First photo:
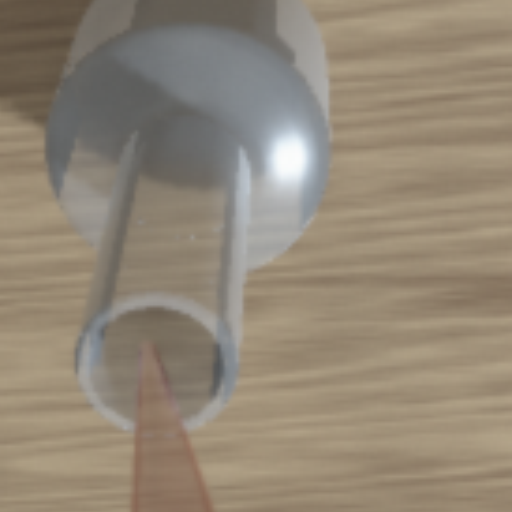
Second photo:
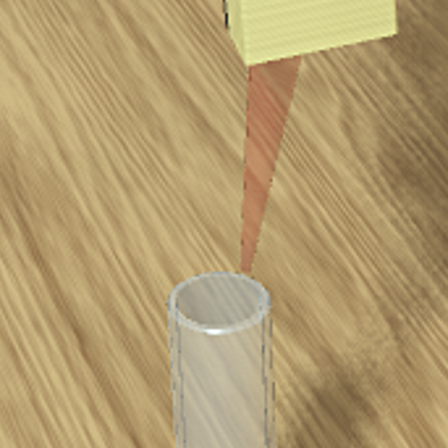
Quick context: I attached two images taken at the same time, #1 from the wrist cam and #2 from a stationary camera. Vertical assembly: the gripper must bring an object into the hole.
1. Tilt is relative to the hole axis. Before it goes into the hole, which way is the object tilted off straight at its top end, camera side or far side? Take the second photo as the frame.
Camera side
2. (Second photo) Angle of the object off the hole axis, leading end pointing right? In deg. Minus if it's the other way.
-8
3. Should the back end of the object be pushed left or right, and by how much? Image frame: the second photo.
Left, 8°
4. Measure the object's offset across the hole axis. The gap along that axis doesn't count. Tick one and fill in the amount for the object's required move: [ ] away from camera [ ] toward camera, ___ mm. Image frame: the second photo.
Toward camera, 1.3 mm
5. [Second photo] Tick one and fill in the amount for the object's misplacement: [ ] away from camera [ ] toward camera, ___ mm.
Away from camera, 1.3 mm
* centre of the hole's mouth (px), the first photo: (155, 367)
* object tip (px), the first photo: (148, 349)
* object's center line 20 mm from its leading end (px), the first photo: (161, 444)
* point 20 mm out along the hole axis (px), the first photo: (138, 484)
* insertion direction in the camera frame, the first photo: [0.01, -0.38, 0.92]
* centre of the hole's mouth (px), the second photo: (218, 300)
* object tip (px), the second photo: (245, 269)
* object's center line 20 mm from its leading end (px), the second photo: (259, 165)
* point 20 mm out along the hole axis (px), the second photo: (213, 188)
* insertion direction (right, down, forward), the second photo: [0.09, 0.91, 0.42]
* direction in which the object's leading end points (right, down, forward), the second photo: [-0.05, 0.85, 0.52]
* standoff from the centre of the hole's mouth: 4.5 mm
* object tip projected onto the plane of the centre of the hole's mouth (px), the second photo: (246, 294)
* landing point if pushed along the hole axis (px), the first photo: (151, 326)
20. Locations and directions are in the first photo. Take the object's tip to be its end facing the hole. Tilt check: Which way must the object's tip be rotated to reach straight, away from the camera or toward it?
The tip must be rotated 8° toward the camera.
